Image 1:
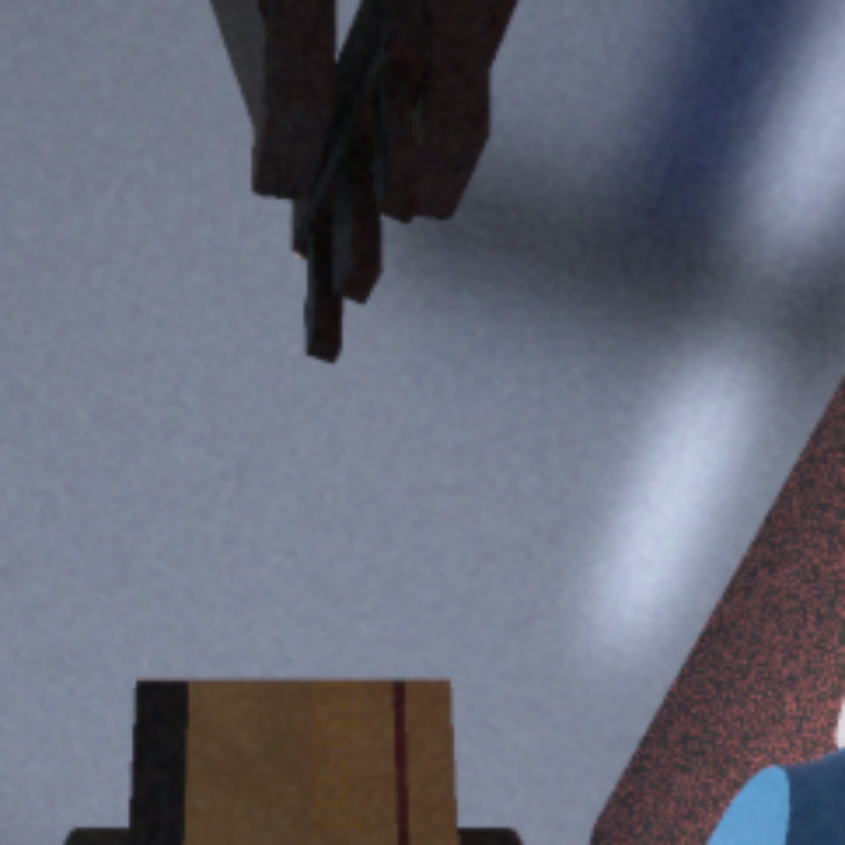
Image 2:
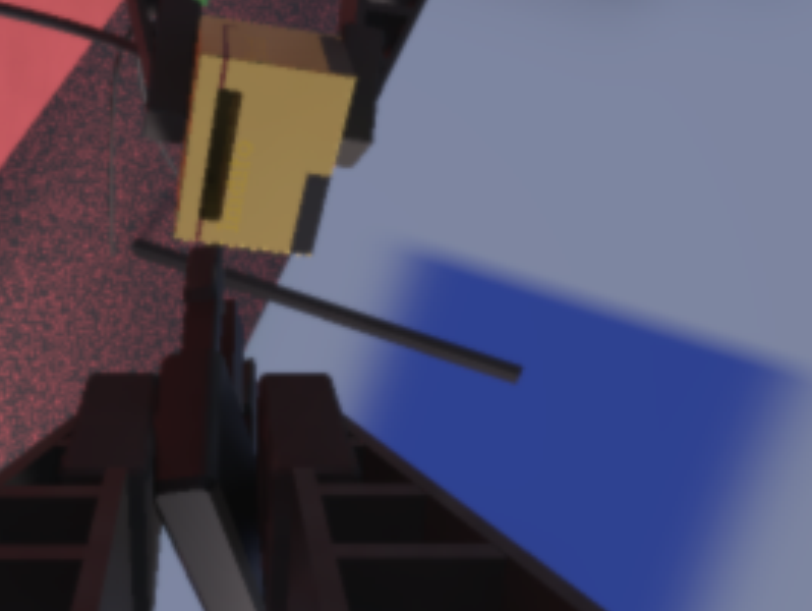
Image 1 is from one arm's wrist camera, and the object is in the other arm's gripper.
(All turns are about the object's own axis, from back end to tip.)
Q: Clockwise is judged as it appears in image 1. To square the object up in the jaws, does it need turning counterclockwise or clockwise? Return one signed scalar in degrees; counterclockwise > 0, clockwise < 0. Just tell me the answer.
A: 14
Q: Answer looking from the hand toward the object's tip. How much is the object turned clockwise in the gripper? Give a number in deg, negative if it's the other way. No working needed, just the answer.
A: -14
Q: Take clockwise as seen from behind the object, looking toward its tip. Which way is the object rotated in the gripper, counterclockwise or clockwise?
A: Counterclockwise
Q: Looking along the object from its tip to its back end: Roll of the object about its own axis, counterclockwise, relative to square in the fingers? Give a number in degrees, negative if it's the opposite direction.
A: -14
